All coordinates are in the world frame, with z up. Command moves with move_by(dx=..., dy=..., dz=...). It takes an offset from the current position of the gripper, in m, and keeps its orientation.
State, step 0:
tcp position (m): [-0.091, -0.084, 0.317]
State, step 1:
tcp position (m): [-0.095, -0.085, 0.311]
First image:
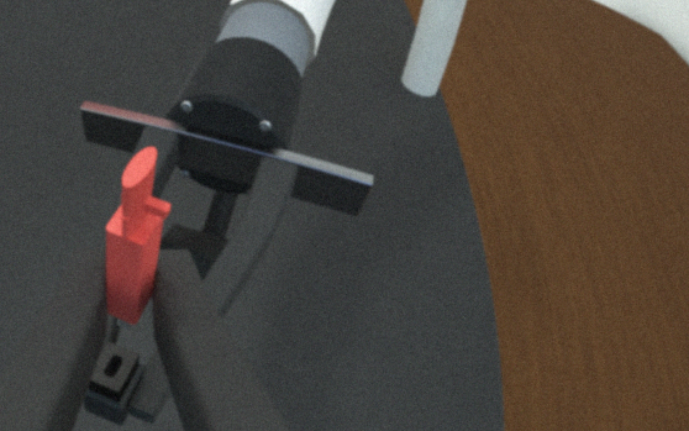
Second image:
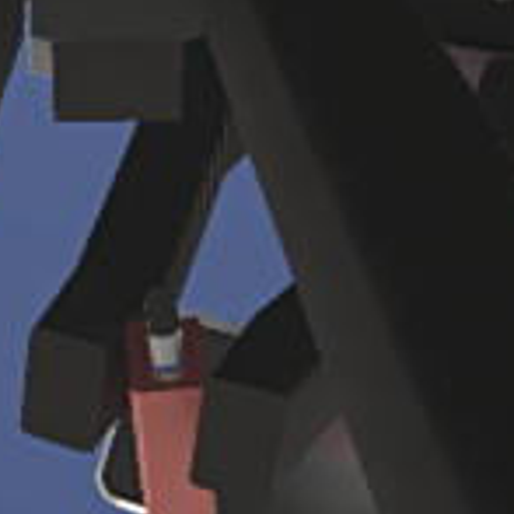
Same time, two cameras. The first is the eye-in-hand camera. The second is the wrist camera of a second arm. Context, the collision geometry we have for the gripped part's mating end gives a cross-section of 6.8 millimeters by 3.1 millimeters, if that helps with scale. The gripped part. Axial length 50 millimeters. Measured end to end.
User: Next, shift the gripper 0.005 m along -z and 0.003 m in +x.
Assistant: move_by(dx=0.003, dy=0.000, dz=-0.005)
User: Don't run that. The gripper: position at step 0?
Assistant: [-0.091, -0.084, 0.317]
